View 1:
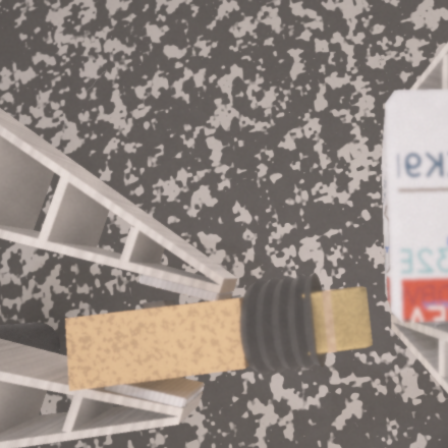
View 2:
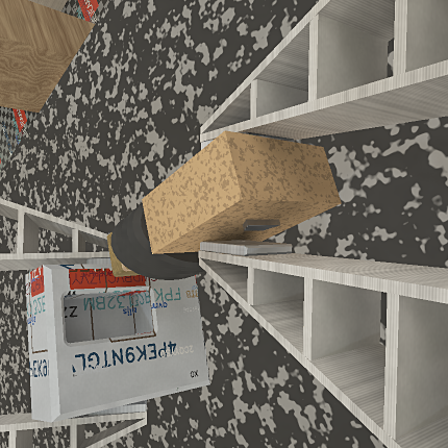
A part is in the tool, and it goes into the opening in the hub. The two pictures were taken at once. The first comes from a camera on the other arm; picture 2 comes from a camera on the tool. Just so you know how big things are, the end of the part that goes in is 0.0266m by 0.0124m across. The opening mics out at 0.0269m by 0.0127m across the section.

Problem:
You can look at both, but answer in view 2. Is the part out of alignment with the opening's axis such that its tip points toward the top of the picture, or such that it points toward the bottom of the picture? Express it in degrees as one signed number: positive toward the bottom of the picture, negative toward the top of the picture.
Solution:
5
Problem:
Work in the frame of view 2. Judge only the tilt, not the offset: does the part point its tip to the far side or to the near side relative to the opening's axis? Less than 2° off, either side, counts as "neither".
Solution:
neither
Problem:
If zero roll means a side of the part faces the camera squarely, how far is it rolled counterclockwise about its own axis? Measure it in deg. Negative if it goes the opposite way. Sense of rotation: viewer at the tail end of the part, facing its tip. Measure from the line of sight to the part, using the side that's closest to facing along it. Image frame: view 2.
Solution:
-25
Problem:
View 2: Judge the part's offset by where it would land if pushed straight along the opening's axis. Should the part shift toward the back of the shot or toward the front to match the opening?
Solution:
Toward the front
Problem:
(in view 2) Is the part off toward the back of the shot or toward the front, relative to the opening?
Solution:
Toward the back
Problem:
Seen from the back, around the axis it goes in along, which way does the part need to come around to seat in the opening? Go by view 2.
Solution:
Clockwise
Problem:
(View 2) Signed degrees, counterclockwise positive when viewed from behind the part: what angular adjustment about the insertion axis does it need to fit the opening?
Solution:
-2
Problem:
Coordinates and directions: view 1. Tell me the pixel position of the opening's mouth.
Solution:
[387, 240]
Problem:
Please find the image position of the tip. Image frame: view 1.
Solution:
[368, 312]
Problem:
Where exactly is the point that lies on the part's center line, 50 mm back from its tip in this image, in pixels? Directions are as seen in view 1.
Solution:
[146, 339]
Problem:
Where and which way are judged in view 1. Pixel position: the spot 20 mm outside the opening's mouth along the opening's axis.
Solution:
[291, 243]
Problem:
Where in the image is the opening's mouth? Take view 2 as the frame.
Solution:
[112, 314]
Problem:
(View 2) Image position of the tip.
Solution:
[149, 254]
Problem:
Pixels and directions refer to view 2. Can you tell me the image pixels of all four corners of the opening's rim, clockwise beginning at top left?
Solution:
[64, 294], [150, 289], [155, 332], [67, 343]
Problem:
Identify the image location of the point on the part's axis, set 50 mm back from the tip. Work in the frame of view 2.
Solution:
[261, 185]
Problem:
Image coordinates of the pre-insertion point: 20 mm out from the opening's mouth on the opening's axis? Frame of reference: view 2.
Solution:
[149, 304]
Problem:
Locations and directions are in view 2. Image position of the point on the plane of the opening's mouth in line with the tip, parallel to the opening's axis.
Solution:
[141, 258]
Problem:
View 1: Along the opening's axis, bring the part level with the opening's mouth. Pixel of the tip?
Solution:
[387, 311]
